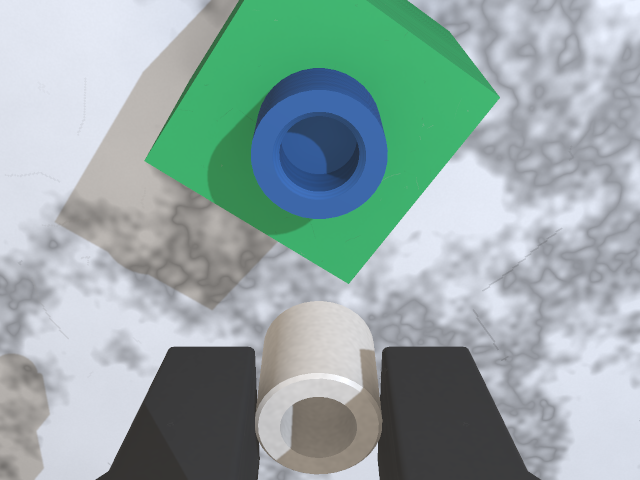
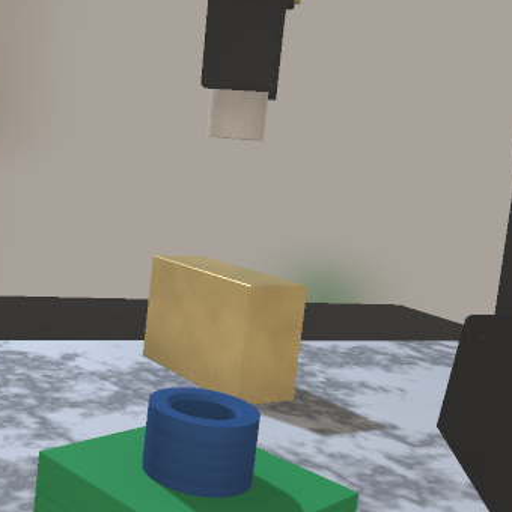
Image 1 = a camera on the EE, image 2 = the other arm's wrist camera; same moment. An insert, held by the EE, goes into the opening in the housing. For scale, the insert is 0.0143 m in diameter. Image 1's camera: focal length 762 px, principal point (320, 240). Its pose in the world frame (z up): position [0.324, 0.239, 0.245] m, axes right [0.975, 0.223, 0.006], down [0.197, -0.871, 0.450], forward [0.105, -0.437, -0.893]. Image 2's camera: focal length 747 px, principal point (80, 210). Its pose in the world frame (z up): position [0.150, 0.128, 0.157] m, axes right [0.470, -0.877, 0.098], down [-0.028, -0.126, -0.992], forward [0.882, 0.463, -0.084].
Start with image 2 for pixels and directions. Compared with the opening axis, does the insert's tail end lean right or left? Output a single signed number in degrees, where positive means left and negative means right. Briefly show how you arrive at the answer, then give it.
Leading end at (234, 138)
10 mm back along its center line: (238, 99)
If it were straight, that would be at (239, 99)
The difference has a component of 0.5 px left
At about 4.01 px/mm, that's 0.5 / 4.01 = 0.1 mm
Its tail end leans asin(0.1 / 10) = 1° that way, so its leading end points right
Answer: 1

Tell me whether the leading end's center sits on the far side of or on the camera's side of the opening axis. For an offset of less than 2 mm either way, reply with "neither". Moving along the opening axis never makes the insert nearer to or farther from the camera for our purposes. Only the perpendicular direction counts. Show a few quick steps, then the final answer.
Image 2: leading end at (234, 138), opening at (204, 405)
Image 1: leading end at (318, 348), opening at (319, 157)
Let g be the gap along the axis, d the offset away from image 2's camera, and s the offset to the right in image 2
s ≈ 0.0 mm
In image 2 it looks 66.9 mm out along the axis: 0.95 g + 0.31 d = 66.9
In image 1 it looks -0.4 mm across the axis (right is positive): 1.0 d + 0.05 s = -0.4
Solving: g = 70.6 mm, d = -0.4 mm
Answer: neither
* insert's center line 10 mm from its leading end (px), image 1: (318, 396)
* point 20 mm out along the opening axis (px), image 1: (319, 194)
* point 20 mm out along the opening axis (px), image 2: (212, 331)
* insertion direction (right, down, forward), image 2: [-0.10, 0.99, 0.08]
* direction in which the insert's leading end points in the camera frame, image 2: [-0.08, 0.99, 0.09]
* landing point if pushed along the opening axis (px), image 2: (203, 406)
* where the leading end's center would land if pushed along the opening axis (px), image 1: (317, 157)
